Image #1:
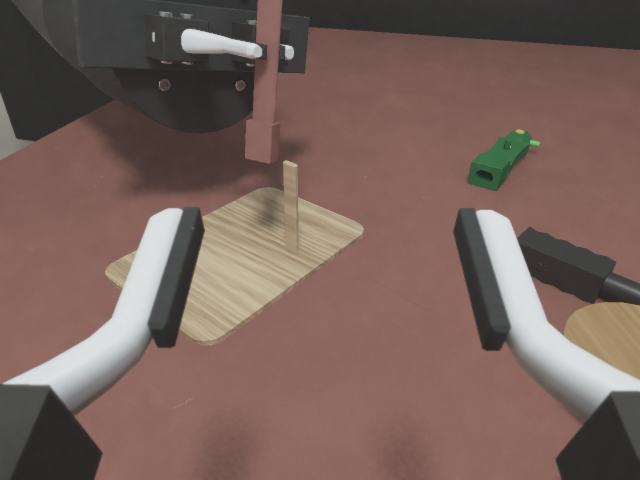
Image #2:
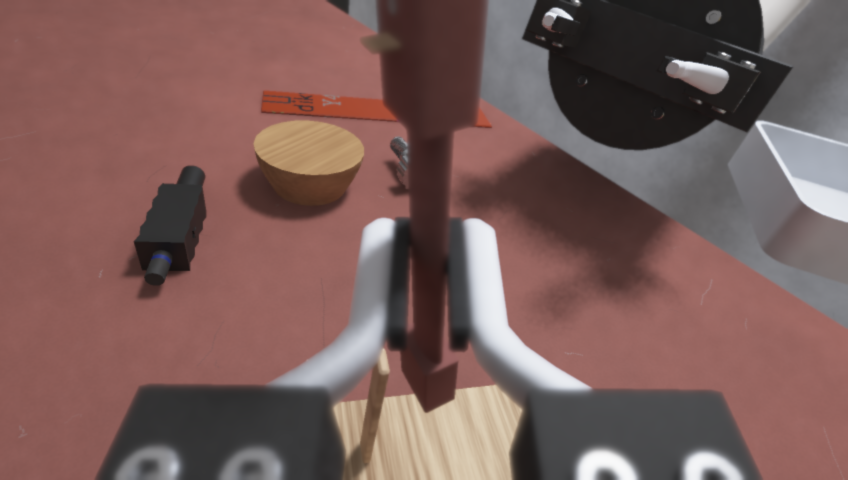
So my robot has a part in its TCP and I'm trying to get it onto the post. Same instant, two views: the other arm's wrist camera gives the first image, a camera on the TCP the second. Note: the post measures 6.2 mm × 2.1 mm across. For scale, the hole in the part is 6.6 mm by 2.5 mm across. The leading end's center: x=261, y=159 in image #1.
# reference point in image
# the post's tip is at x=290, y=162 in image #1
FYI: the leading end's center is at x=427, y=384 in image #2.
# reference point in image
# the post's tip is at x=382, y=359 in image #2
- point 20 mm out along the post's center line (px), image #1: x=289, y=109
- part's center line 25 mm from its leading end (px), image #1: x=265, y=89
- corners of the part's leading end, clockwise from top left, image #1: x=244, y=158, x=253, y=155, x=278, y=160, x=269, y=164
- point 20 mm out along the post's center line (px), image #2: x=395, y=291
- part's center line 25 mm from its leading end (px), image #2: x=427, y=304
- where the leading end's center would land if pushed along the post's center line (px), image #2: x=426, y=388
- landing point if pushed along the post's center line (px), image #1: x=261, y=163

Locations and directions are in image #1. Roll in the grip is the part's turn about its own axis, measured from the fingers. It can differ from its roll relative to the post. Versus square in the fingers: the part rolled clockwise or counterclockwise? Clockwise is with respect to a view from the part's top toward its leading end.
counterclockwise

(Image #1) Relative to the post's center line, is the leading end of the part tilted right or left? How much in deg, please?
left, 6°

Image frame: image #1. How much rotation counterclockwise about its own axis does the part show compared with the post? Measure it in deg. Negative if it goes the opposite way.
15

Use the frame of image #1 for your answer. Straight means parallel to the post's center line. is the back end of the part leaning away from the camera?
yes

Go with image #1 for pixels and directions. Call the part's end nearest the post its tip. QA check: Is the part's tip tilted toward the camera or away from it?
The tip is tilted 9° toward the camera.

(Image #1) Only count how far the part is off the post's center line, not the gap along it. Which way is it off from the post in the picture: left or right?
Left

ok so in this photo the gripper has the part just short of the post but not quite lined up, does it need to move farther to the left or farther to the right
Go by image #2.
farther to the left
